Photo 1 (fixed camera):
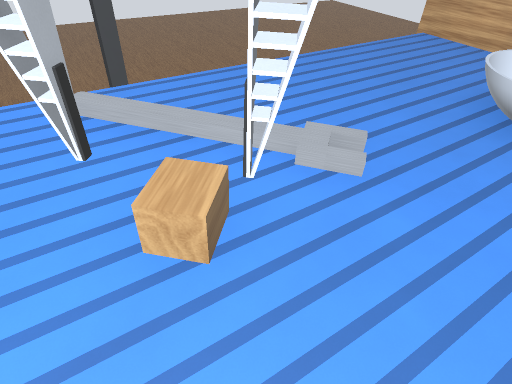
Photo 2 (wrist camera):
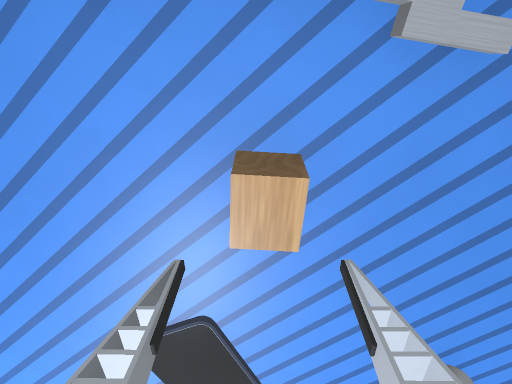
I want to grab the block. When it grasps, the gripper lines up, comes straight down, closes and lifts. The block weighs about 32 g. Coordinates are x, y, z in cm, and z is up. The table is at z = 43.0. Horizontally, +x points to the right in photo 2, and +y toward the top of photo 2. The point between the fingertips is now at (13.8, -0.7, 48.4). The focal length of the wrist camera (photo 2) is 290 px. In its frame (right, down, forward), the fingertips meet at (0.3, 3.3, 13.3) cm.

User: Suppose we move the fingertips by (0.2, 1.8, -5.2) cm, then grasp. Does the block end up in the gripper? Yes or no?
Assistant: Yes

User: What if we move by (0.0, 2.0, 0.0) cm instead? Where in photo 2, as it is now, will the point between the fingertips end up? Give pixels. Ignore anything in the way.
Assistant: (262, 226)

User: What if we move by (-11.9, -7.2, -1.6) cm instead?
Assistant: (70, 335)

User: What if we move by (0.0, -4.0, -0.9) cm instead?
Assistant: (260, 311)
